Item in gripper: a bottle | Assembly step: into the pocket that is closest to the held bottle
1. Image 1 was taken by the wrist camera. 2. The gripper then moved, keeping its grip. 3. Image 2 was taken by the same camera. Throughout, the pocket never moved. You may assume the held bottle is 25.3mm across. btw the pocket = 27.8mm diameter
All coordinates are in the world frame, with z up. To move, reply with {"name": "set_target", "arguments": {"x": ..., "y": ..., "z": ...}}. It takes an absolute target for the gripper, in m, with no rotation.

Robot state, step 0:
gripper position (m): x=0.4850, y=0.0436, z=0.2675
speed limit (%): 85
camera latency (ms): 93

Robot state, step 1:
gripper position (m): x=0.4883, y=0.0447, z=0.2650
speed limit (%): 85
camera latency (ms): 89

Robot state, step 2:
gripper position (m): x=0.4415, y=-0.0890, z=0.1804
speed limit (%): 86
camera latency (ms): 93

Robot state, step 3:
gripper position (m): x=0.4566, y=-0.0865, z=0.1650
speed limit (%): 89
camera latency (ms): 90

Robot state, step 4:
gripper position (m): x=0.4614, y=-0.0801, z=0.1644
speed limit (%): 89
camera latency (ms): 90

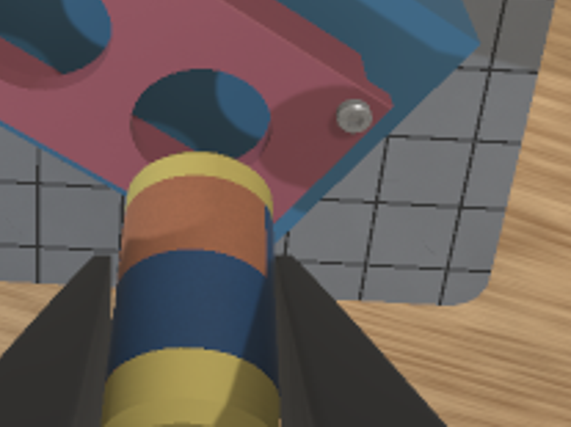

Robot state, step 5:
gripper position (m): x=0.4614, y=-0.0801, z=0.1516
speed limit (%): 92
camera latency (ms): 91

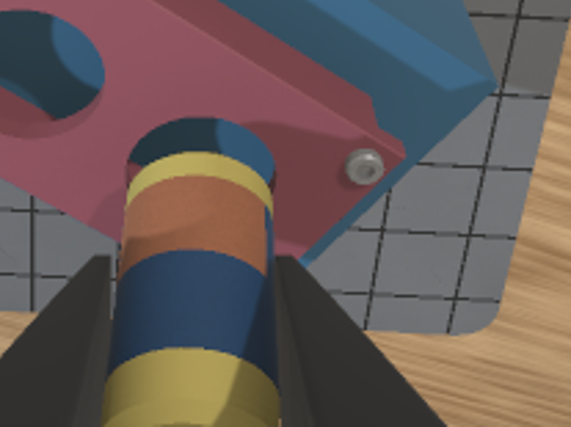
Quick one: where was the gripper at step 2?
x=0.4415, y=-0.0890, z=0.1804

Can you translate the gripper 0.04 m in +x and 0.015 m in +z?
{"name": "set_target", "arguments": {"x": 0.5014, "y": -0.0801, "z": 0.1666}}
